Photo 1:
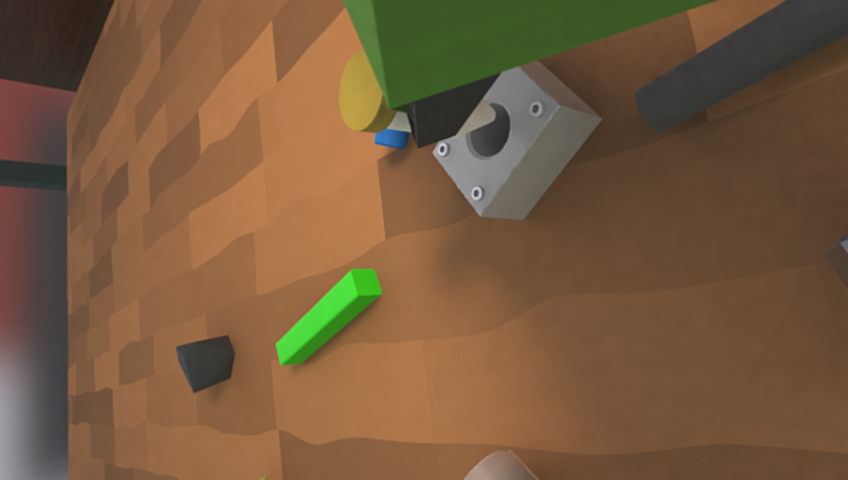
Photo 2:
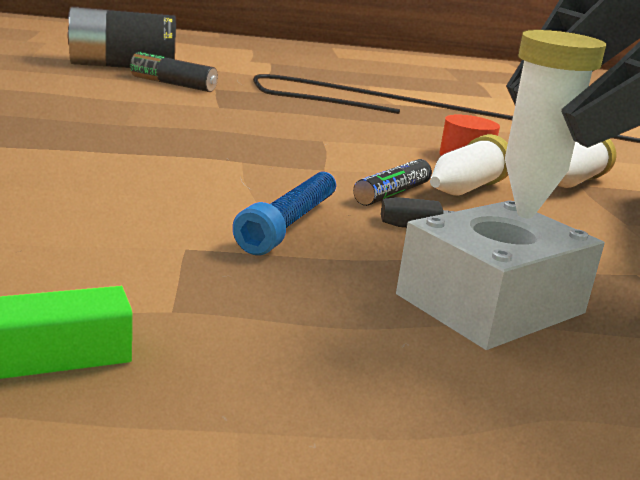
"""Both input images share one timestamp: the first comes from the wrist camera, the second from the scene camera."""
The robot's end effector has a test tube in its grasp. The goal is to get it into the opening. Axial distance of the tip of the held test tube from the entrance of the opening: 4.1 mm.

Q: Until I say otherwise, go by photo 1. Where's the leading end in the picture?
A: [490, 115]
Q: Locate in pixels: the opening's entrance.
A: [487, 129]
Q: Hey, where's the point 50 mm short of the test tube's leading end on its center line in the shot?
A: [362, 90]
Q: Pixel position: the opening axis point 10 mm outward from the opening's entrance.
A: [466, 124]
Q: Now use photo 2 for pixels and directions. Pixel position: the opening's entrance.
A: [505, 229]
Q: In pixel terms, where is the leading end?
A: [525, 215]
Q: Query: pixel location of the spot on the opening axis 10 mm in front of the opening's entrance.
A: [512, 197]
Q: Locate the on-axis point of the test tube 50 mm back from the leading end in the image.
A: [563, 41]
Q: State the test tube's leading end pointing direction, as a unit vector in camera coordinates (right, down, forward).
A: [-0.08, 0.90, 0.43]
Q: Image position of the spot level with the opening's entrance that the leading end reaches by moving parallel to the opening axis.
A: [522, 228]
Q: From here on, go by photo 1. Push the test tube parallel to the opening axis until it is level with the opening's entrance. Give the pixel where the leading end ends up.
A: [498, 117]
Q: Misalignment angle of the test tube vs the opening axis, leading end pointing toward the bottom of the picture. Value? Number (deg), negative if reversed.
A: -3
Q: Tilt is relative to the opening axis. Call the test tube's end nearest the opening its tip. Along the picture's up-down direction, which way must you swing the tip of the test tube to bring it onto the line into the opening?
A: Downward
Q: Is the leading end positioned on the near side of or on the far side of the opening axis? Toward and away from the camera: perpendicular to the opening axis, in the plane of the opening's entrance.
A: near side
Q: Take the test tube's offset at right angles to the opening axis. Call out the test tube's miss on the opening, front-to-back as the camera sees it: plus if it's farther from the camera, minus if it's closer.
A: -3.8 mm
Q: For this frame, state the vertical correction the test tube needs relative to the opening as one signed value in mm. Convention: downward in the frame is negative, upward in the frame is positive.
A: -4.7 mm
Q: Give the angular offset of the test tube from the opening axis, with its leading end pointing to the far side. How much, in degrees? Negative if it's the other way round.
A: 0
